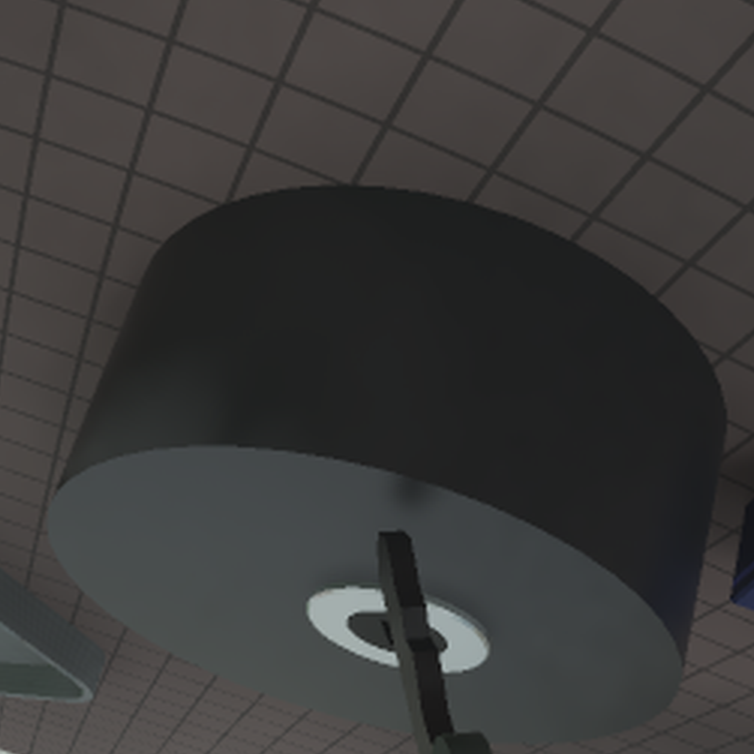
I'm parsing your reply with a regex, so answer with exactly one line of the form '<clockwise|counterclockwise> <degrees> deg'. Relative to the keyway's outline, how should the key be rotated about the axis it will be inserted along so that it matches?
counterclockwise 14 deg

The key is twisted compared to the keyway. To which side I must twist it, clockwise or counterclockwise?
Counterclockwise

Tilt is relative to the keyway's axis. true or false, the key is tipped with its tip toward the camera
false

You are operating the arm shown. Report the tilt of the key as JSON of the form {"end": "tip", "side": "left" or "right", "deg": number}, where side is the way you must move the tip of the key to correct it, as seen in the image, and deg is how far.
{"end": "tip", "side": "right", "deg": 22}

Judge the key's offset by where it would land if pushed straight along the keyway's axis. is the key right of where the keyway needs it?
no

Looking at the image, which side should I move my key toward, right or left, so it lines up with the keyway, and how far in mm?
Right, 3.7 mm

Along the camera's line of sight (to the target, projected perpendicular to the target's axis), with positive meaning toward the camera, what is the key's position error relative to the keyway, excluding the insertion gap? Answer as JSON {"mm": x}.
{"mm": 29.2}

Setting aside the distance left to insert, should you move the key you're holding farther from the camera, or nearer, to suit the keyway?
Farther
